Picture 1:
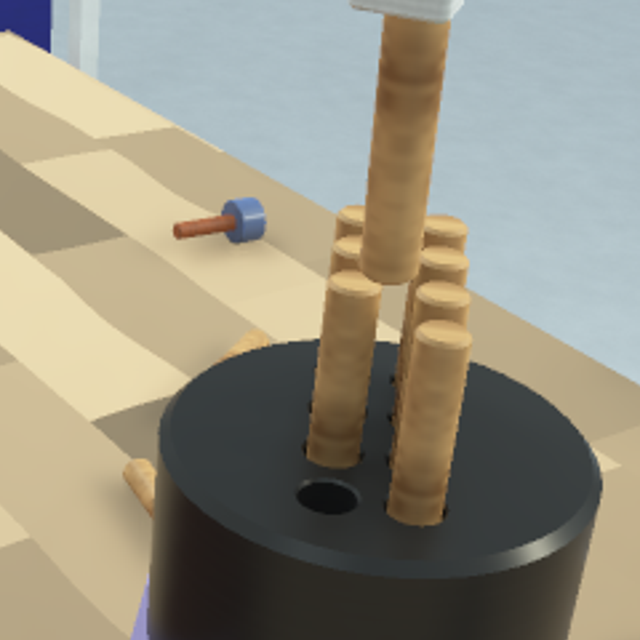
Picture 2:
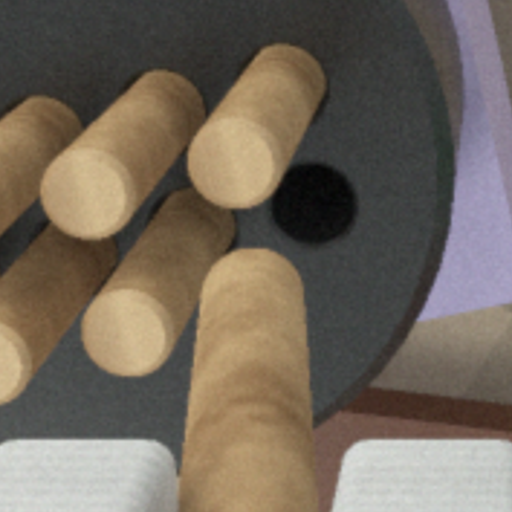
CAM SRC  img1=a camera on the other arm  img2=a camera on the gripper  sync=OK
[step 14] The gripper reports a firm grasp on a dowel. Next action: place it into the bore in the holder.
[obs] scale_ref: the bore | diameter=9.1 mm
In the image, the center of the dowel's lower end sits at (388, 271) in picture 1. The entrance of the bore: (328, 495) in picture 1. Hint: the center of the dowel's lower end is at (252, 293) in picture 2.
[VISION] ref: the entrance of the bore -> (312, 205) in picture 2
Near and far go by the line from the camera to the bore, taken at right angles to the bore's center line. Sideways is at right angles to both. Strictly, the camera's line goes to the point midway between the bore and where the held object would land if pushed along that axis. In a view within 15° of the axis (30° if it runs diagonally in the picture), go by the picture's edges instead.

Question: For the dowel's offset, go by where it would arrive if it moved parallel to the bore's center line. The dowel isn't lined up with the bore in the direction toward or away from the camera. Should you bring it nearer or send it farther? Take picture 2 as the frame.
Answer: Farther
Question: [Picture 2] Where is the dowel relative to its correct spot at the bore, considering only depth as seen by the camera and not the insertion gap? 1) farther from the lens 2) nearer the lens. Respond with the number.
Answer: 2
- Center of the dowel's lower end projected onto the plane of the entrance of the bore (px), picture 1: (356, 502)
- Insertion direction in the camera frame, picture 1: [-0.09, 0.86, 0.51]
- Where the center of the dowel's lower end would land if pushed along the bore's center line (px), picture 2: (310, 166)
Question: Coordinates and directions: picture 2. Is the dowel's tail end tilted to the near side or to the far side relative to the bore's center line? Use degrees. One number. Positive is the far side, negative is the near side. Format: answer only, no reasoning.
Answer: -3.7
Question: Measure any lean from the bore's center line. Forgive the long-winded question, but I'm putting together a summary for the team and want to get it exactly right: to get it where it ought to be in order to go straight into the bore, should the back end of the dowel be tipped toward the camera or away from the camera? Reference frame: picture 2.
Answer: Away
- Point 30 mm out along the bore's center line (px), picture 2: (270, 308)
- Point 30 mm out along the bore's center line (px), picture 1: (351, 316)
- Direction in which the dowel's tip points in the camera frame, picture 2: [-0.15, -0.20, 0.97]
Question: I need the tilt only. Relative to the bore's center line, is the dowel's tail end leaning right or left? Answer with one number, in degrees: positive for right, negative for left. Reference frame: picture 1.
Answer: -1.4
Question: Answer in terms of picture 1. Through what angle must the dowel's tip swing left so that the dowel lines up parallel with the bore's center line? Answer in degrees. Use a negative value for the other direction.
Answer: +1.4
